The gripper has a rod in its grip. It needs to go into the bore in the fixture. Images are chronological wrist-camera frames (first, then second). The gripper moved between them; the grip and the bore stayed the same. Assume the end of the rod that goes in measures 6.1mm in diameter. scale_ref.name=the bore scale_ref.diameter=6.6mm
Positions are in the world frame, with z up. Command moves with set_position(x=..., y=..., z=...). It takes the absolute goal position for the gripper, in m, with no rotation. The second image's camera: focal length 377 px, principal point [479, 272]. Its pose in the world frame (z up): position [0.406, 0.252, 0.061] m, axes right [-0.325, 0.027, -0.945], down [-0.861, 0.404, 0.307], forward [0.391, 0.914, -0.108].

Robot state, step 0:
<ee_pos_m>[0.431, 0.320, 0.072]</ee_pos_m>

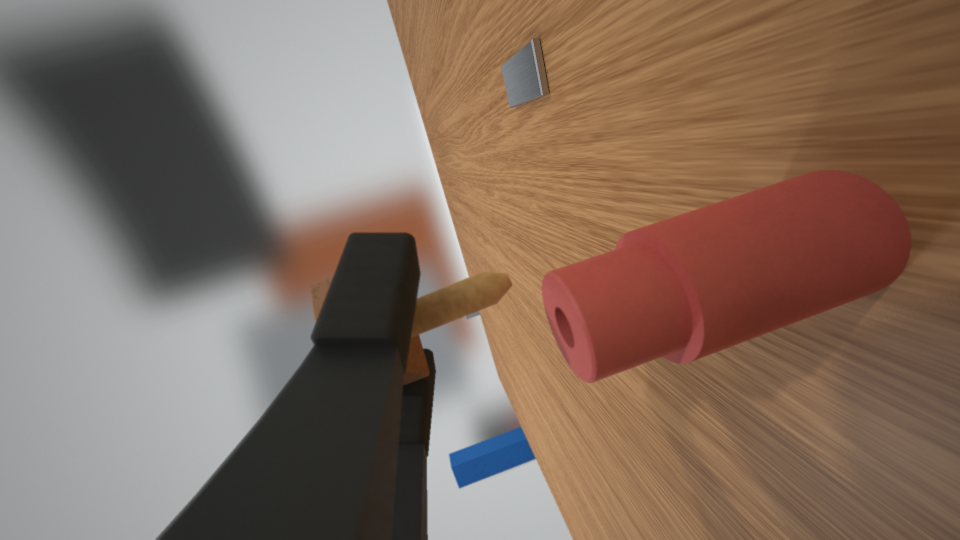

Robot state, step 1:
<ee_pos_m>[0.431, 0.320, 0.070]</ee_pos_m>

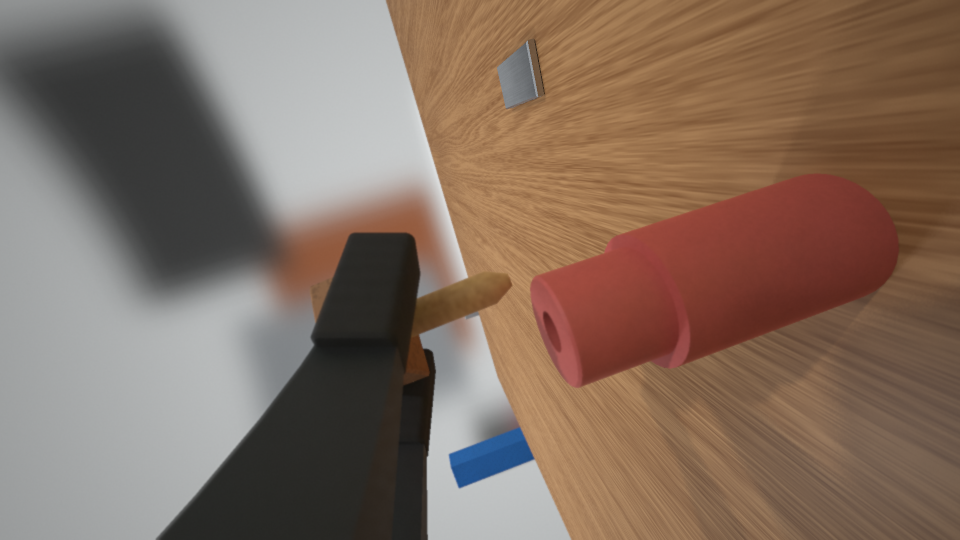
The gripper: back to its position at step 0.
set_position(x=0.431, y=0.320, z=0.072)
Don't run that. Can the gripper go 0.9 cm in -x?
set_position(x=0.422, y=0.320, z=0.070)
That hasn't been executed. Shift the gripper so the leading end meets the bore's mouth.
set_position(x=0.419, y=0.316, z=0.068)
